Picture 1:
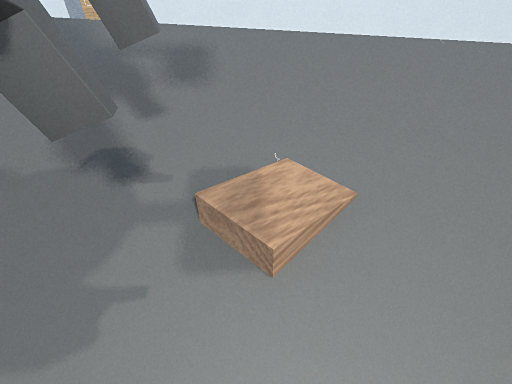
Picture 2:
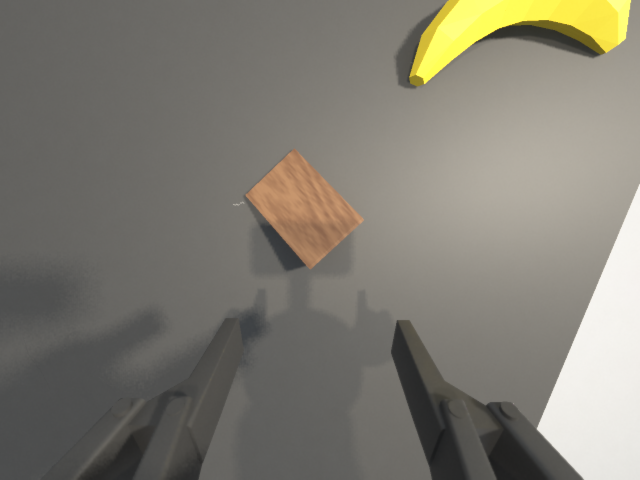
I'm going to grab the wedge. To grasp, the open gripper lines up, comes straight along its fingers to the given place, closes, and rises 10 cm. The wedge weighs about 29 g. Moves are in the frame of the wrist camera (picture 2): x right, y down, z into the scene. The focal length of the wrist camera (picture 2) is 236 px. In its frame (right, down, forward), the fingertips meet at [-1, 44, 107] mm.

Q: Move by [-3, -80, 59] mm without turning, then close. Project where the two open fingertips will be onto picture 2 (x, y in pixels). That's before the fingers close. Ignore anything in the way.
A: [264, 187] and [362, 188]

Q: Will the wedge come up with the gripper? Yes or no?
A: No

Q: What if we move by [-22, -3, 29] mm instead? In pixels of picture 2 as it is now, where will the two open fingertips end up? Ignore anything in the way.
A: [220, 309] and [339, 310]

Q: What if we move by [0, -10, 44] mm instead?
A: [264, 291] and [372, 292]

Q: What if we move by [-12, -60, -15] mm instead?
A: [197, 196] and [374, 199]

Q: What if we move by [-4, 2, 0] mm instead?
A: [233, 340] and [385, 342]
